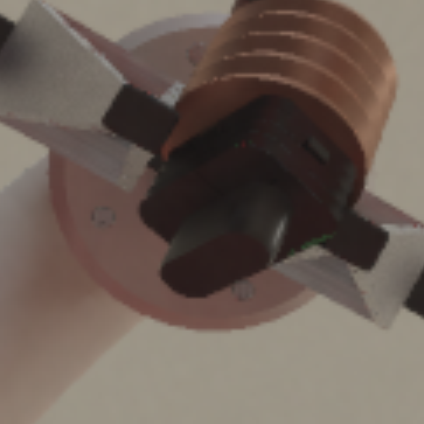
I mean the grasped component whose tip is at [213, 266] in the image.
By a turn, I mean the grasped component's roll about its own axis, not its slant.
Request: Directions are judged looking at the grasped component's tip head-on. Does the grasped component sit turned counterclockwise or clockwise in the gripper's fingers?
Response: clockwise
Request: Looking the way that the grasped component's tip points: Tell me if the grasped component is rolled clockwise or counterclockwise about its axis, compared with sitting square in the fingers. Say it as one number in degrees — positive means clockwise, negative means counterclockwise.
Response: -19
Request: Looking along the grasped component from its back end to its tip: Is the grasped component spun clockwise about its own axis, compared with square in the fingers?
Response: no
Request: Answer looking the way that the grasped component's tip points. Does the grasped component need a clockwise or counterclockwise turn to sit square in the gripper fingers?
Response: clockwise
